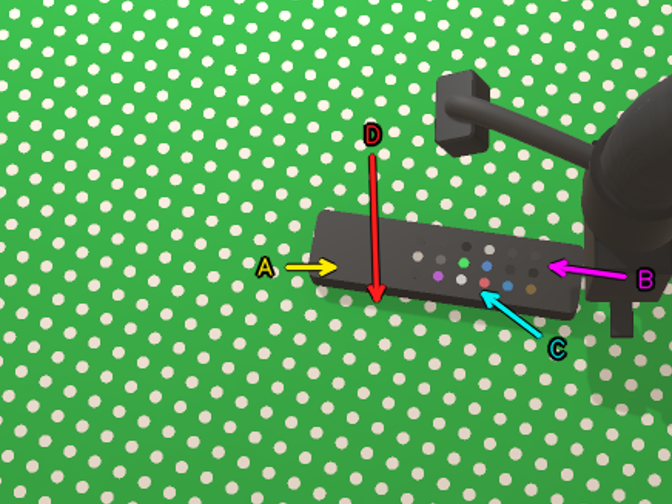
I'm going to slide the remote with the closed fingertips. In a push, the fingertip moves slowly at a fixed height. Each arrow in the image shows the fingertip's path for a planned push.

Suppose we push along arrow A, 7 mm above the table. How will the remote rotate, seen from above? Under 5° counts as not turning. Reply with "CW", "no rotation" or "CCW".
no rotation
